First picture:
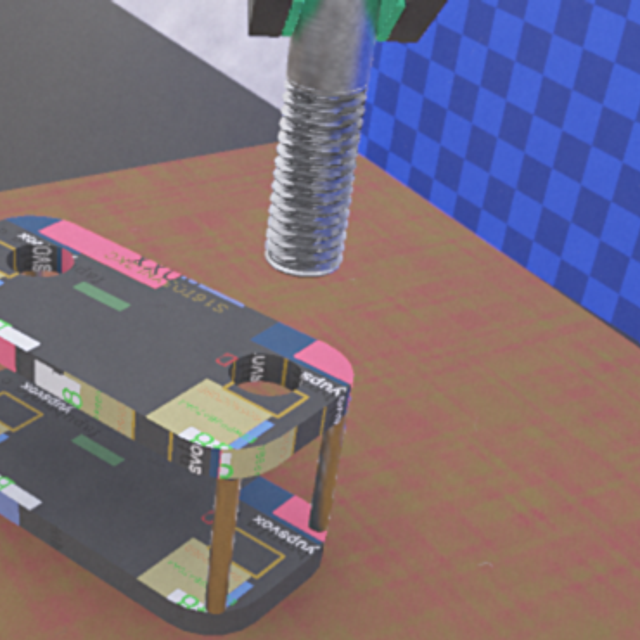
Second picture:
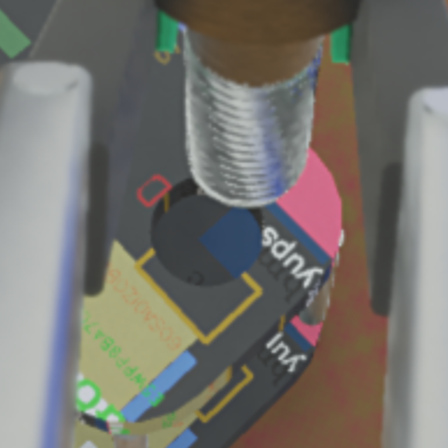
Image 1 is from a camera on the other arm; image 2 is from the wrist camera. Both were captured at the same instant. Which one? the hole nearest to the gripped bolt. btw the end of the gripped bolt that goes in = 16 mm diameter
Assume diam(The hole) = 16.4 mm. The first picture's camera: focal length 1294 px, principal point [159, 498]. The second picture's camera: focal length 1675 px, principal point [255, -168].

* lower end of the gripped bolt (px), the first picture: [302, 260]
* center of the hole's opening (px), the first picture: [266, 374]
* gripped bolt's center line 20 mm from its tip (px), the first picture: [314, 168]
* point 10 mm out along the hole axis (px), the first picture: [271, 334]
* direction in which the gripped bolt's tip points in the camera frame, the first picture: [-0.05, 0.78, 0.63]
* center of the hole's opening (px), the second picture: [207, 229]
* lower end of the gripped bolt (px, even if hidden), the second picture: [246, 151]
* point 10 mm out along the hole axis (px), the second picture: [207, 205]
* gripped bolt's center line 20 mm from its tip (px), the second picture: [250, 88]
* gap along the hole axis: 26.9 mm
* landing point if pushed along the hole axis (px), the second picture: [241, 222]
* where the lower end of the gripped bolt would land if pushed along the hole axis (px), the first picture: [287, 371]

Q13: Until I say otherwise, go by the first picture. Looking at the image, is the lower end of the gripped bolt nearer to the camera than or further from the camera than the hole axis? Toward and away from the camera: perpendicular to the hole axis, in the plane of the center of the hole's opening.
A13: further

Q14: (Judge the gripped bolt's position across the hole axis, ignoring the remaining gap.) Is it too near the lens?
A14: No

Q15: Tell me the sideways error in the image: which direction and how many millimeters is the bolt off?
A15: Right, 4.5 mm
